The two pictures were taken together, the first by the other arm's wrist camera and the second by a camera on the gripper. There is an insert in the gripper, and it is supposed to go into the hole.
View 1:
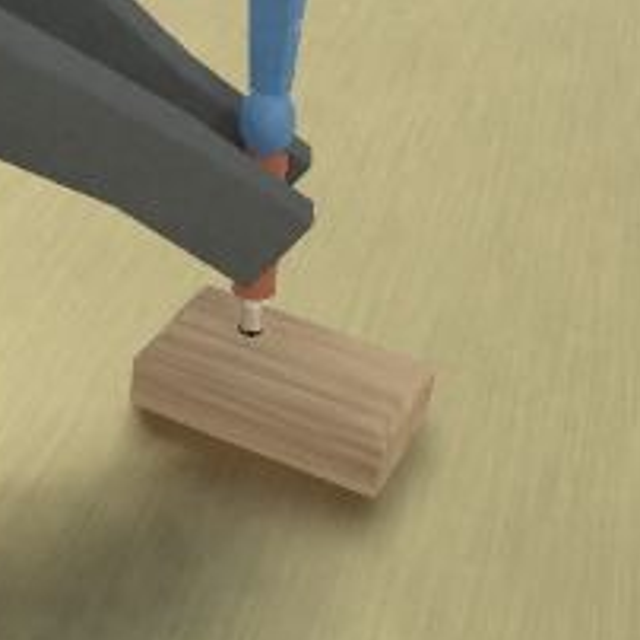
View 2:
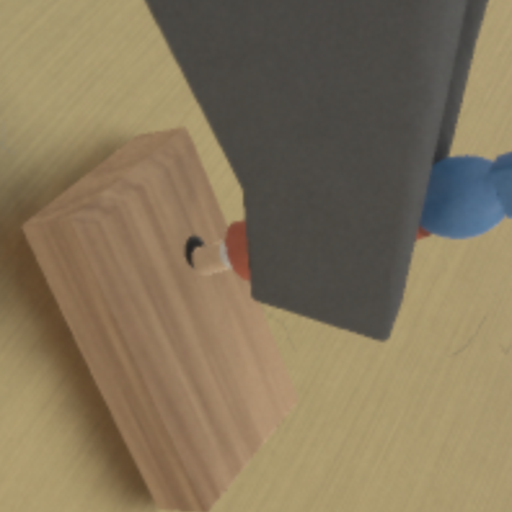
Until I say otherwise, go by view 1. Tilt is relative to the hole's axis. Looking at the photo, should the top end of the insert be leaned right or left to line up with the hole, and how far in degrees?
Right, 3°
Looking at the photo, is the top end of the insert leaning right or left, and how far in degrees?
Left, 3°
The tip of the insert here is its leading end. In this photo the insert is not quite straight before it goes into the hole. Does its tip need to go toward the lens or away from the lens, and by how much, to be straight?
Away from the lens, 8°
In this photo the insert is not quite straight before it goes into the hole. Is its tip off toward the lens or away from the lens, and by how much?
Toward the lens, 8°
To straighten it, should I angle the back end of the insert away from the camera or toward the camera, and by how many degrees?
Toward the camera, 8 degrees
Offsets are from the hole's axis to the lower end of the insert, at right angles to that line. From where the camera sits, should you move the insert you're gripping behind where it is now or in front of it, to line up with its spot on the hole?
Behind
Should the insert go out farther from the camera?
Yes
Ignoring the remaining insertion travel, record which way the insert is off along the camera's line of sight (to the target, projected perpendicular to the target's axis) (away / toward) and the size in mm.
Toward, 1.5 mm
